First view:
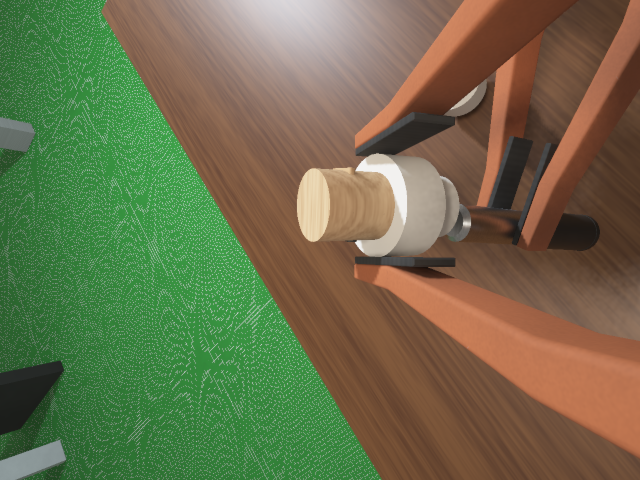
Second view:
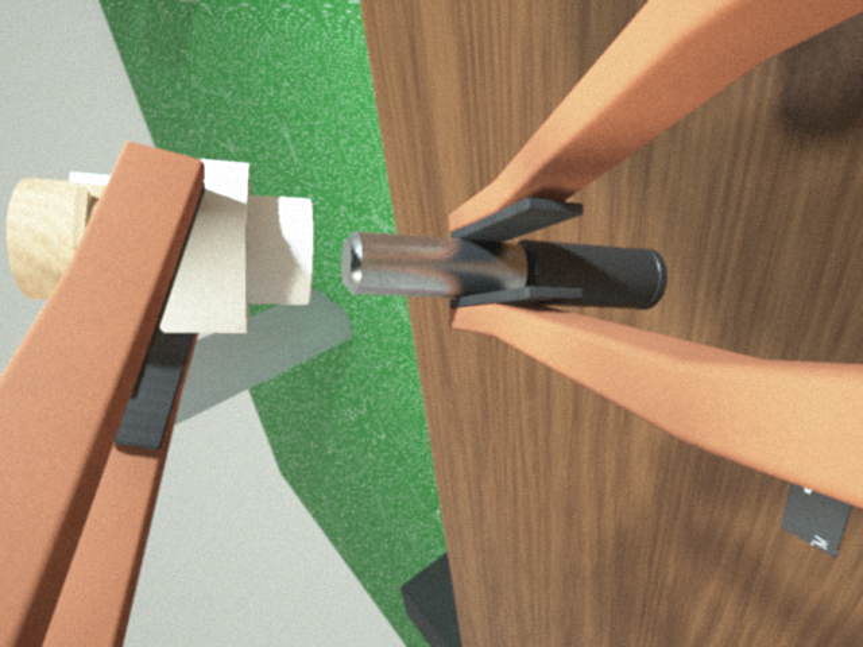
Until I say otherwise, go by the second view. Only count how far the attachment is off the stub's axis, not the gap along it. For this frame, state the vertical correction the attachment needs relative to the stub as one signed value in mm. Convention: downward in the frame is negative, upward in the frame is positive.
-1.7 mm

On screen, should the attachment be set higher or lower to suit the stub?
lower

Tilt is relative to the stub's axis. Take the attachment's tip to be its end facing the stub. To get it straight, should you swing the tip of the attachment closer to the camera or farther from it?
farther

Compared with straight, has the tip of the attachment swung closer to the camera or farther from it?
closer

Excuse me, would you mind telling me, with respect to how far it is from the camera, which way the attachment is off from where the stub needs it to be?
Too near the camera

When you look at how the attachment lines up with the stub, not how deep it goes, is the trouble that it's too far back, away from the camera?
No
